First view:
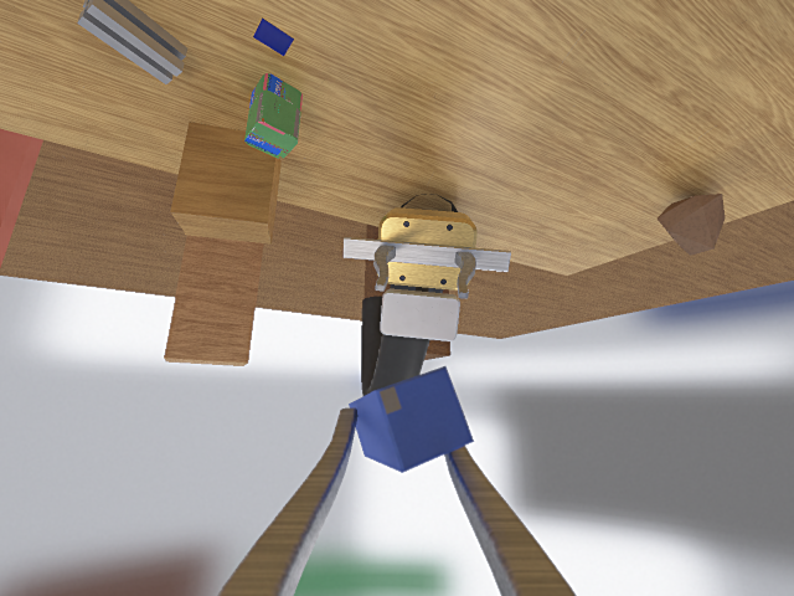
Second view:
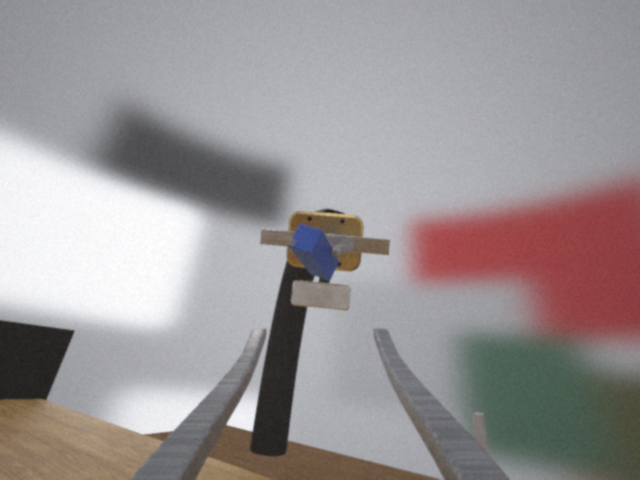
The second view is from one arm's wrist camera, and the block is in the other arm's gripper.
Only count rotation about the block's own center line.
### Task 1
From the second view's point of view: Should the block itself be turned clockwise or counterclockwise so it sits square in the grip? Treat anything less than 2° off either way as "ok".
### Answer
counterclockwise
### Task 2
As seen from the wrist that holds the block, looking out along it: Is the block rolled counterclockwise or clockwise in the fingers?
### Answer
counterclockwise
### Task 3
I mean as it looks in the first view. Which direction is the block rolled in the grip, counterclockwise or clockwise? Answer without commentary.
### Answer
counterclockwise
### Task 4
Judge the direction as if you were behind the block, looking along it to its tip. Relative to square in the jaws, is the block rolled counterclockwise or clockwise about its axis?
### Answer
counterclockwise
